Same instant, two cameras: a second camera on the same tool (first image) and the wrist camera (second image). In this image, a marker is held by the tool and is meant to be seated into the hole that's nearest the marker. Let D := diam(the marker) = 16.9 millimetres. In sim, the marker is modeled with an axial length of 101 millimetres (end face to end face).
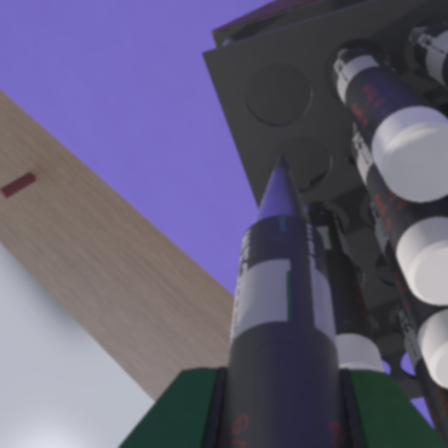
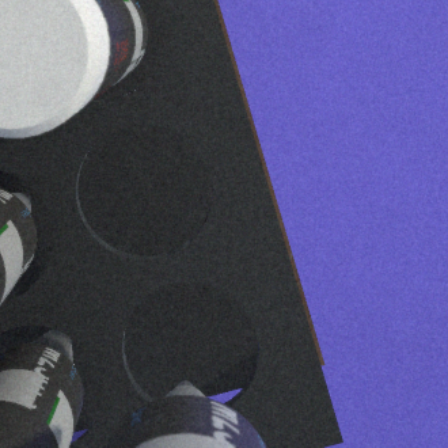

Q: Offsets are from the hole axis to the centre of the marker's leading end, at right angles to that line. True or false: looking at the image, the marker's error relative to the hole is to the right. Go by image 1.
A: False
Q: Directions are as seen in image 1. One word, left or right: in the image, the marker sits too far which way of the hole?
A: left
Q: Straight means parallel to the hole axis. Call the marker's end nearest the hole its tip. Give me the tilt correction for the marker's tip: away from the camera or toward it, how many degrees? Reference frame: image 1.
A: Away from the camera, 6°
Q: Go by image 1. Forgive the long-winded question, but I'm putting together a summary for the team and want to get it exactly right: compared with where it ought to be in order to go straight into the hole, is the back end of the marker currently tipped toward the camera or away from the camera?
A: Away
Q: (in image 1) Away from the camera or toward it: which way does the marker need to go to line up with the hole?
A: toward
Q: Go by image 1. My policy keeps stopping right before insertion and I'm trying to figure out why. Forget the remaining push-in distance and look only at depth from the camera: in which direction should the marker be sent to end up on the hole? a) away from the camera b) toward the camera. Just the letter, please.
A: b
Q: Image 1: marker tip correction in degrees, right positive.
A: -2
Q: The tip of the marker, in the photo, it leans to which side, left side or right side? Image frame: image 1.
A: right
